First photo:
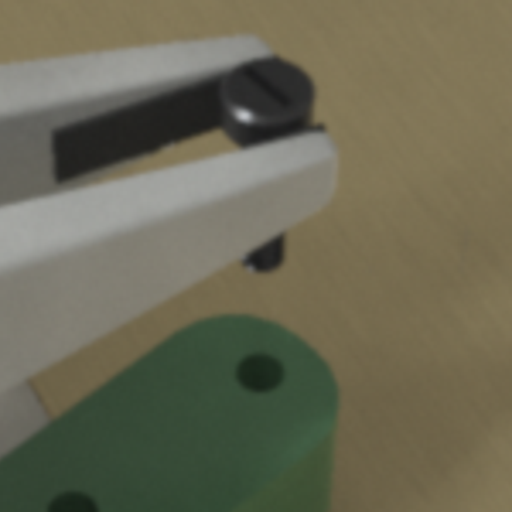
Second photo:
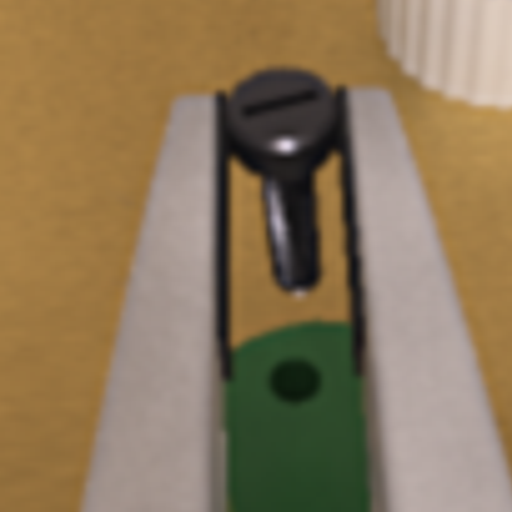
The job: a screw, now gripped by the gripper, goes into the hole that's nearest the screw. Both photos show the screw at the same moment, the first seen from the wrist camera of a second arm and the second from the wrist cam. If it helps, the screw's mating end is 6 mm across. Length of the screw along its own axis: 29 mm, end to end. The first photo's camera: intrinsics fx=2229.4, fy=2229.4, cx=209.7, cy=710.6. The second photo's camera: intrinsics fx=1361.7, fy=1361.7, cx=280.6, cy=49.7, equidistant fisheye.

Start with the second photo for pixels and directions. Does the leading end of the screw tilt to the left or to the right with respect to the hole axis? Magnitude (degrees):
right, 2 deg
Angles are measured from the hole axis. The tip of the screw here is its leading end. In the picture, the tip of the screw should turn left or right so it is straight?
left
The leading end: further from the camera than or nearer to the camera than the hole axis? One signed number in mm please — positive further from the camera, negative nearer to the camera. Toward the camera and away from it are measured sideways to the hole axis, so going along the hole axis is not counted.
-0.7
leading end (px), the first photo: (262, 257)
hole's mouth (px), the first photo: (260, 372)
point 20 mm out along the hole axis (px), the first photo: (263, 277)
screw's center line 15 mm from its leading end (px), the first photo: (265, 171)
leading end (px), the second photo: (297, 274)
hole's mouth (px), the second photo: (295, 380)
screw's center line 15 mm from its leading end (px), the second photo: (289, 191)
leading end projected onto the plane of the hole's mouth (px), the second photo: (301, 384)
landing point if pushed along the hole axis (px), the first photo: (258, 378)
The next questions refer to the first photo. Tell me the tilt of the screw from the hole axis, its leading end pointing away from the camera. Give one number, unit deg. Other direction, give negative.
-3
